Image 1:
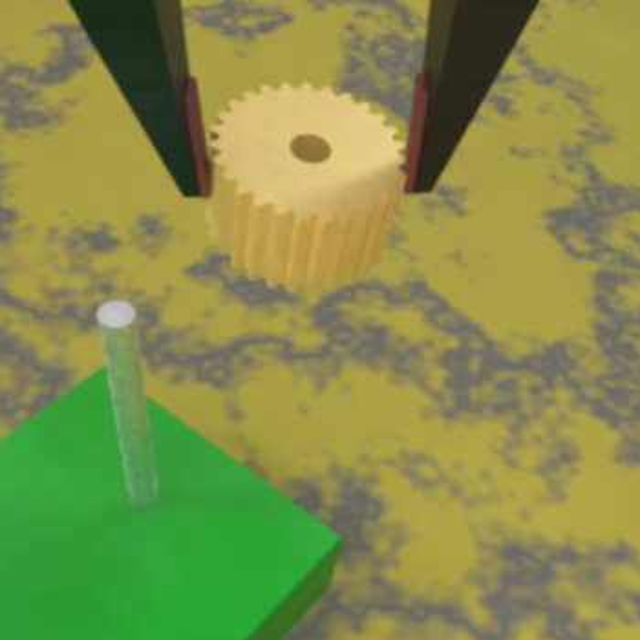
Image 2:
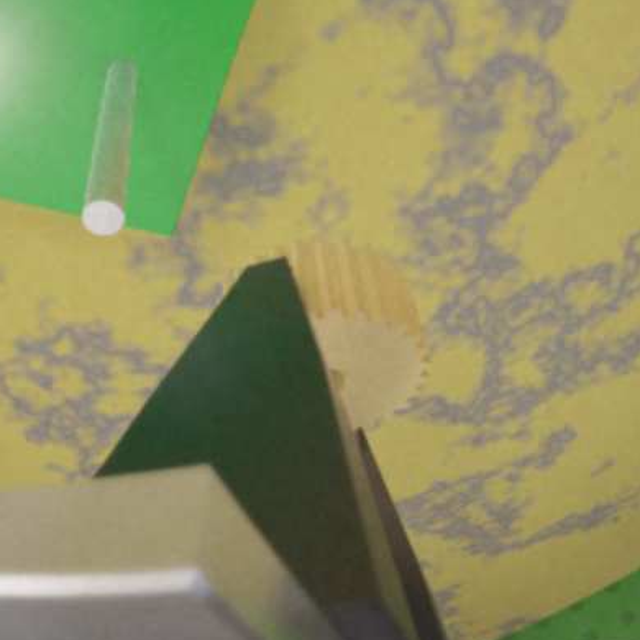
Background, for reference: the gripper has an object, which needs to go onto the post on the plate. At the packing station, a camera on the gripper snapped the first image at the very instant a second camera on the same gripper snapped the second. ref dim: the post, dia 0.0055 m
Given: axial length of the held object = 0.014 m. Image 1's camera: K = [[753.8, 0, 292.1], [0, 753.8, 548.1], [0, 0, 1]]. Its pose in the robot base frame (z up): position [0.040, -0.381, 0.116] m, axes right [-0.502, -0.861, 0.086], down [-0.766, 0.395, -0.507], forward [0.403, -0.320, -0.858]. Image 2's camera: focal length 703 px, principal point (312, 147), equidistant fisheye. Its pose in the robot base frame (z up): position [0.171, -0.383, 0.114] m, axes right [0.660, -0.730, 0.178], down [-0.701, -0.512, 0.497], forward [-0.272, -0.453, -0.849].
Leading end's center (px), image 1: (298, 224)
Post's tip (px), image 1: (116, 313)
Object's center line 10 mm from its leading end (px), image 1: (307, 170)
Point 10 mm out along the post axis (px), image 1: (108, 255)
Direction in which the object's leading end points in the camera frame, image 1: [-0.12, 0.42, 0.90]
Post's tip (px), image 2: (103, 218)
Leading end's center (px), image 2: (315, 309)
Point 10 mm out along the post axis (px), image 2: (98, 266)
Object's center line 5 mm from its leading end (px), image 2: (318, 334)
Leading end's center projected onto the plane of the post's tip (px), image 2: (313, 301)
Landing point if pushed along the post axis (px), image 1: (297, 233)
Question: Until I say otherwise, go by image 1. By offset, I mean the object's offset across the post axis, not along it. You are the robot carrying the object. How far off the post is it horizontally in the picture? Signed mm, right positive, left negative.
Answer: +27.6 mm
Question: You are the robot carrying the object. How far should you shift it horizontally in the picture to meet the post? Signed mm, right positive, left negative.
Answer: -27.6 mm
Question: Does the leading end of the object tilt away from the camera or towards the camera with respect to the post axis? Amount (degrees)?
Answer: Away, 6 degrees
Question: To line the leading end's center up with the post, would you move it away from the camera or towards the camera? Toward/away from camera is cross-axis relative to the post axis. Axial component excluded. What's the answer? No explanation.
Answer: Towards
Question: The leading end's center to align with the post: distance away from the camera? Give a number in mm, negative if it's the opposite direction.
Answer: -19.4
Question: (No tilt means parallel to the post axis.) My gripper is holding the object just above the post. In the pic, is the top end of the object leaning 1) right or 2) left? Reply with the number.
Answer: 1
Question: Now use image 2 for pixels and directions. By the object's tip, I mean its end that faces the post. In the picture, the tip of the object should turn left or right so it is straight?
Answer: left
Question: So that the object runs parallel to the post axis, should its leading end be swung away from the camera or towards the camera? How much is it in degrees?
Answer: Away, 4 degrees
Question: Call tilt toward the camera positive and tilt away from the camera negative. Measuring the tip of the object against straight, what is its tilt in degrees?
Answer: +4°
